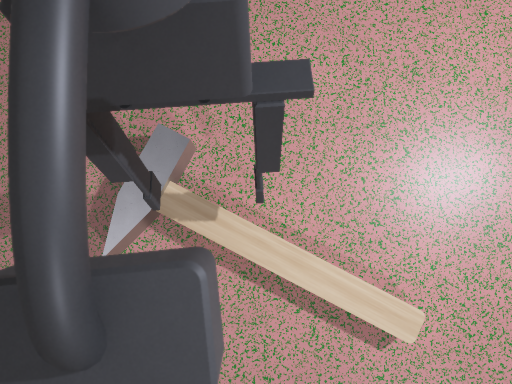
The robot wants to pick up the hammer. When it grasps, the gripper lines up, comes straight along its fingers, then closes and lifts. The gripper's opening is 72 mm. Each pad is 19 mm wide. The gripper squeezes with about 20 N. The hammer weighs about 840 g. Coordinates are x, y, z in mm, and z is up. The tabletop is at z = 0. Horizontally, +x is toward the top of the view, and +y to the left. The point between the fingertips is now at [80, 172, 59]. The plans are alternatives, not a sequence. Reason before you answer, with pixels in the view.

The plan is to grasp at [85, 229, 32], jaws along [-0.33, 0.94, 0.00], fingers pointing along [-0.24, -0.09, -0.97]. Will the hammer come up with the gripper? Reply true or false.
Open fingertips: [104, 207] and [186, 178]
Their height above the table: 32 mm
Way in: clear.
The fingers overlap it by 2 mm from their tips.
They meet a corner or a slope.
That's too steep for friction to hold.
Answer: false

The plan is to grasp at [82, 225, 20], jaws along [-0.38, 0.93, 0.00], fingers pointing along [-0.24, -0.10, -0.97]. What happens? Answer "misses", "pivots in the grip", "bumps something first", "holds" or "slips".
Open fingertips: [114, 213] and [192, 182]
Their height above the table: 20 mm
Way in: a finger hits the hammer at [111, 220].
Answer: bumps something first
